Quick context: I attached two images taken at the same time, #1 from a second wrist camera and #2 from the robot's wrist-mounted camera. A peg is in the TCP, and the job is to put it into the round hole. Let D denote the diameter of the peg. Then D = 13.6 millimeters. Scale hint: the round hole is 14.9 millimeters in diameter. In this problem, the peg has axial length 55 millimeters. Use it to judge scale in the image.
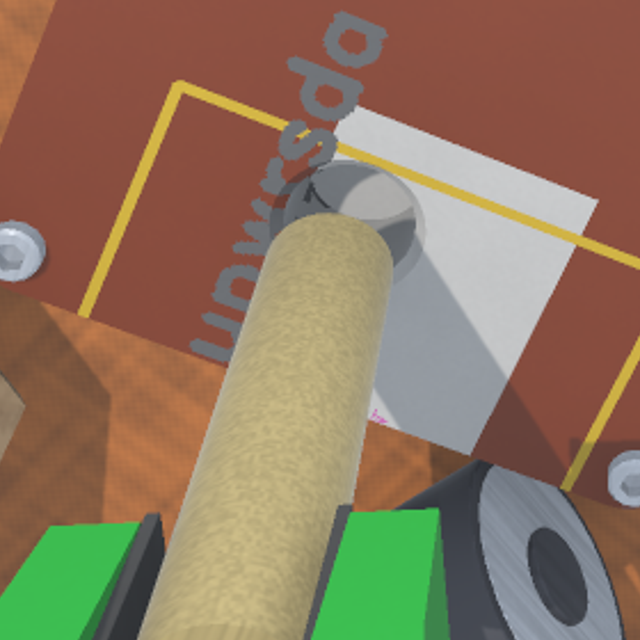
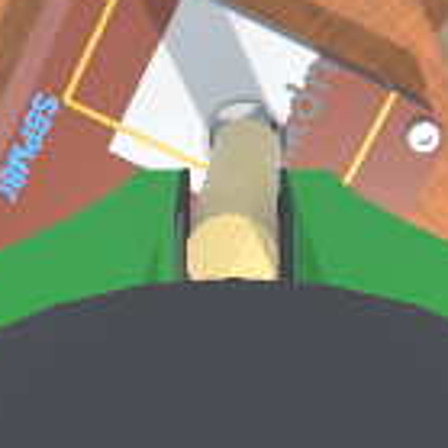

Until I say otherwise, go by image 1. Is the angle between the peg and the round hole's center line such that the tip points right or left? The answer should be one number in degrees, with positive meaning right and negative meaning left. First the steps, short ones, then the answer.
Tip at [329, 270]
30 mm back along its center line: [280, 460]
If it were straight, that would be at [262, 467]
The difference has a component of 15.0 px right
At about 11.54 px/mm, that's 15.0 / 11.54 = 1.3 mm
Its back end leans asin(1.3 / 30) = 2° that way, so its tip points left
So: -2

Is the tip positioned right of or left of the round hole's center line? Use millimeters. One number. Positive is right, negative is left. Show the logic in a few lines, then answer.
Tip at [329, 270], round hole at [347, 229]
Gap along the axis ≈ 8.6 mm
Pushed straight in, it lands at [343, 226]
Its miss has a component of 4.6 px left
Scale that way ≈ 8.97 px/mm
Offset = 4.6 / 8.97 = 0.5 mm
So: -0.5

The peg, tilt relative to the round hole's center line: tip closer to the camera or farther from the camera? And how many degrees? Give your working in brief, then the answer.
If it were straight, the peg would be seen about 35° from end-on
It's seen about 33° from end-on
Its back end leans 35 - 33 = 2° closer to the camera, so its tip points farther from the camera
So: Farther, 2 degrees
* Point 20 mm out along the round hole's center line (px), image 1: [311, 339]
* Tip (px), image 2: [247, 151]
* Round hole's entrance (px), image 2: [244, 139]
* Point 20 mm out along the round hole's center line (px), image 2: [245, 165]
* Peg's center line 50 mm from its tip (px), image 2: [233, 244]
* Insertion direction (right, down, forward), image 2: [-0.04, -0.18, 0.98]
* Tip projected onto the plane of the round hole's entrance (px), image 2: [246, 141]

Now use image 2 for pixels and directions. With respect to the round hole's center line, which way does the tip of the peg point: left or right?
Right
